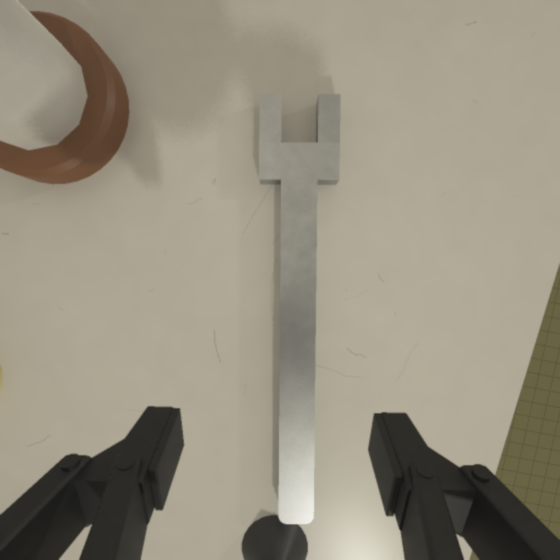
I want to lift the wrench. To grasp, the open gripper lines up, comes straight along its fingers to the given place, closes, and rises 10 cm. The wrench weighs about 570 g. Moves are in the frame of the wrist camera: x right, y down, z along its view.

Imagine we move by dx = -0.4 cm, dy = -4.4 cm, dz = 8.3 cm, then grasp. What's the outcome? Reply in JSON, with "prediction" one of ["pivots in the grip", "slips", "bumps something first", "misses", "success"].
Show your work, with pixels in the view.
Open fingertips: (216, 291) and (326, 294)
Their height above the table: 0.7 cm
Way in: clear.
The fingers overlap it by 0.9 cm from their tips.
Width at the pads: 2.0 cm
Once gripped, the pads press on it head-on.
Weight: about 570 g
Center of mass: (297, 293)
The pads can hold that.
Answer: {"prediction": "success"}

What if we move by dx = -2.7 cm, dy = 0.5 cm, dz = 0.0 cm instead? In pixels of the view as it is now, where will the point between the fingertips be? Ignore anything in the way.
(197, 442)

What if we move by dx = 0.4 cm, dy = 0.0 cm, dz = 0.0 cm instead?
(287, 428)

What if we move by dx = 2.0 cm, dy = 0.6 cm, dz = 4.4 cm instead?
(319, 401)

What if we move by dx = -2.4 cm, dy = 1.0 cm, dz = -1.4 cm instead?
(197, 482)

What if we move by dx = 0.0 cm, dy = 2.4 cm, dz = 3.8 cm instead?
(277, 443)

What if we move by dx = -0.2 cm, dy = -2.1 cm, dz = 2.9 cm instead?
(272, 349)

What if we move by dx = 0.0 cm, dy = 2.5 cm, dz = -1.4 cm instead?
(276, 530)

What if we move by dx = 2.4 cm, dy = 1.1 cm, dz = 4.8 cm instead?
(327, 407)
